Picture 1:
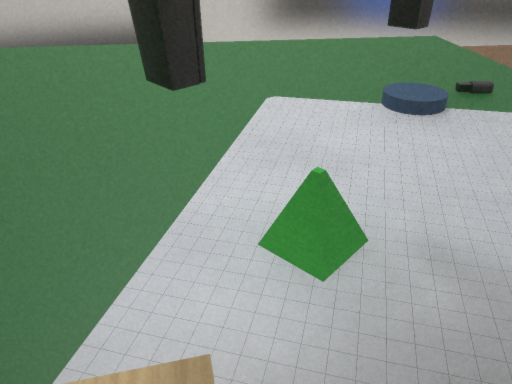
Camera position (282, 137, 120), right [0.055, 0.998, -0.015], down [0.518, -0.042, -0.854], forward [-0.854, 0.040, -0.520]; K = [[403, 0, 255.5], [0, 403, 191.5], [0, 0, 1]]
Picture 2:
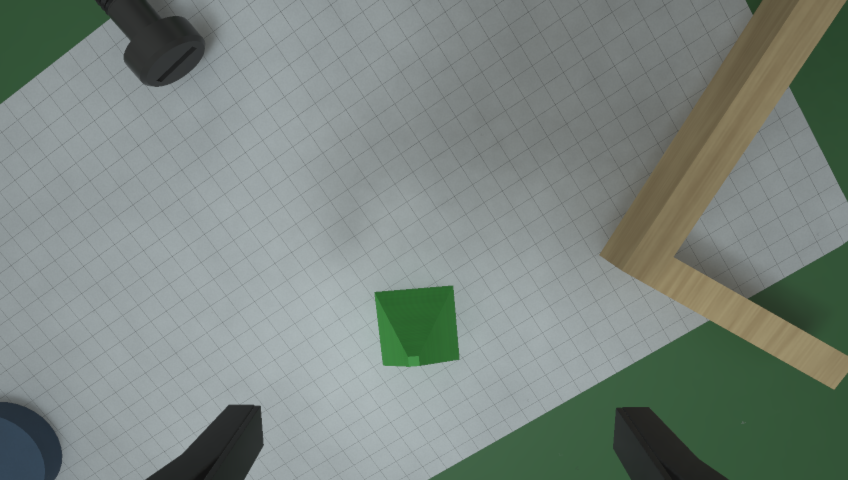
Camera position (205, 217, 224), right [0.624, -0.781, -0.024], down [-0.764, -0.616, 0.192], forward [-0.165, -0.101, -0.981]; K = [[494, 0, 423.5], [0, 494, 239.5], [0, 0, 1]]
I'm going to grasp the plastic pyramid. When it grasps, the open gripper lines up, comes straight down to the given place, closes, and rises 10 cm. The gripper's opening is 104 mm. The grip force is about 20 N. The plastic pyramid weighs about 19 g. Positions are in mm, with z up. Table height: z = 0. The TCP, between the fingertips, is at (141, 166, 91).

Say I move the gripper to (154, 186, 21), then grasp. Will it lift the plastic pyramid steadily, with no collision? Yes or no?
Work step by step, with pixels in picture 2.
Open fingertips: (297, 284) and (540, 284)
Their height above the table: 21 mm
Way in: clear.
Between the pads: nothing. They close 9 mm to the side of it.
Answer: No
